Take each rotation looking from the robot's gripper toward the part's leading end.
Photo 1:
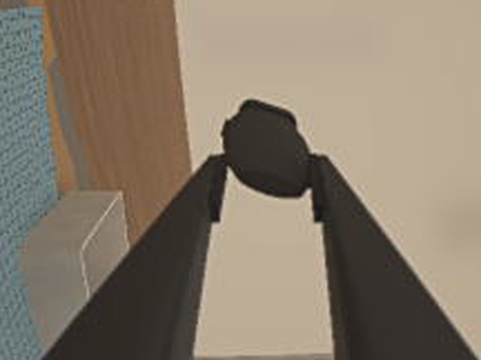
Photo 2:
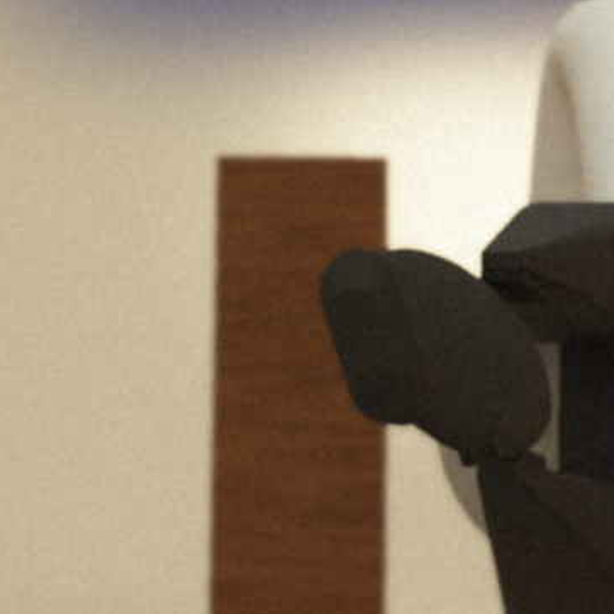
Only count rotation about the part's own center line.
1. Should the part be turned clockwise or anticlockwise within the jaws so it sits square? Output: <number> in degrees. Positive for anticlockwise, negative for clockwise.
20
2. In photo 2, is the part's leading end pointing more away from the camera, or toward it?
toward
